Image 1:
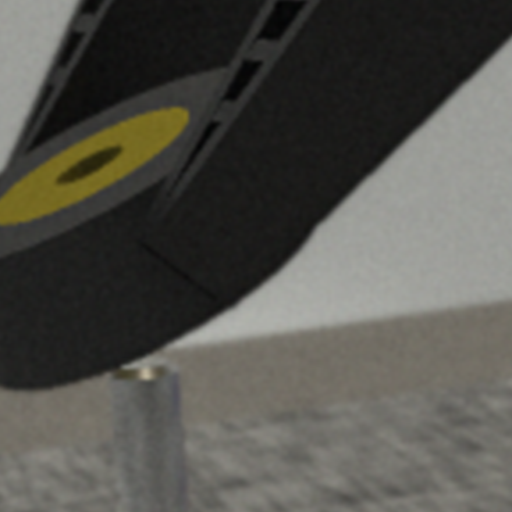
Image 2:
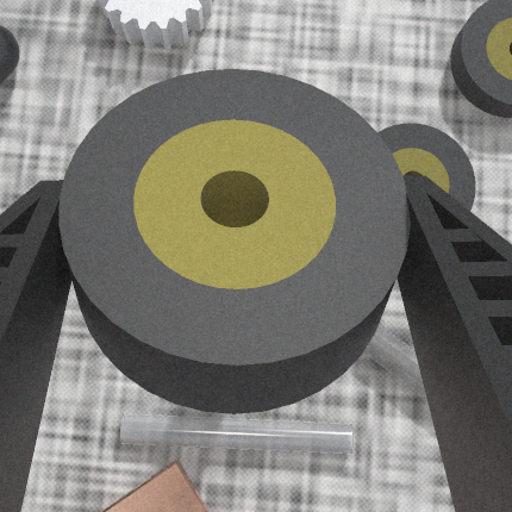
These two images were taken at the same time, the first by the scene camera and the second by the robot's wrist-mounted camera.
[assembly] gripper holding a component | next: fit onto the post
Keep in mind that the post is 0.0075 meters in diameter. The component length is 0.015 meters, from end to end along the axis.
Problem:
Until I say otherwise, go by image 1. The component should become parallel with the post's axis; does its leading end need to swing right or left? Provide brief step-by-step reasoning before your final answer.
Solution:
Leading end at [155, 289]
10 mm back along its center line: [111, 206]
If it were straight, that would be at [147, 193]
The difference has a component of 37.4 px left
At about 9.75 px/mm, that's 37.4 / 9.75 = 3.8 mm
Its upper end leans asin(3.8 / 10) = 22° that way, so its leading end points right
So: Left

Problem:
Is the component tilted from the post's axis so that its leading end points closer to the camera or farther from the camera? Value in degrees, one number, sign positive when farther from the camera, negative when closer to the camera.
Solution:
7

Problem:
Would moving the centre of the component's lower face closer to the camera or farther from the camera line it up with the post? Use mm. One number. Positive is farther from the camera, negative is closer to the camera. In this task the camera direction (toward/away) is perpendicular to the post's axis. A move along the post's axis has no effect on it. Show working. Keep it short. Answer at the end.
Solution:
Leading end at [155, 289], post at [142, 362]
Gap along the axis ≈ 7.7 mm
Pushed straight on, it lands at [162, 362]
Its miss has a component of 1.6 px closer to the camera
Scale that way ≈ 2.1 px/mm
Offset = 1.6 / 2.1 = 0.8 mm
So: 0.8

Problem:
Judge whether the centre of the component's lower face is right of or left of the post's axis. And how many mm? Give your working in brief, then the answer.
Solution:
Leading end at [155, 289], post at [142, 362]
Gap along the axis ≈ 7.7 mm
Pushed straight on, it lands at [162, 362]
Its miss has a component of 19.3 px right
Scale that way ≈ 9.6 px/mm
Offset = 19.3 / 9.6 = 2.0 mm
So: 2.0 mm right
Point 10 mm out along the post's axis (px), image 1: [134, 268]
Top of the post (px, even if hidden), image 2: [242, 256]
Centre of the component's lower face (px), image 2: [231, 262]
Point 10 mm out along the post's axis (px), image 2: [242, 247]
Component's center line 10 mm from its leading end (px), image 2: [233, 221]
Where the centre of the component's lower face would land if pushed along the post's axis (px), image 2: [231, 268]

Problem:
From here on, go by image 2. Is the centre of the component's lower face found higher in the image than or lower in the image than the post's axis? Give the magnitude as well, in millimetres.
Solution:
1.6 mm lower

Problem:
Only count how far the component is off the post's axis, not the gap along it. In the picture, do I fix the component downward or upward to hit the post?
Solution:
Fix it upward in the picture.
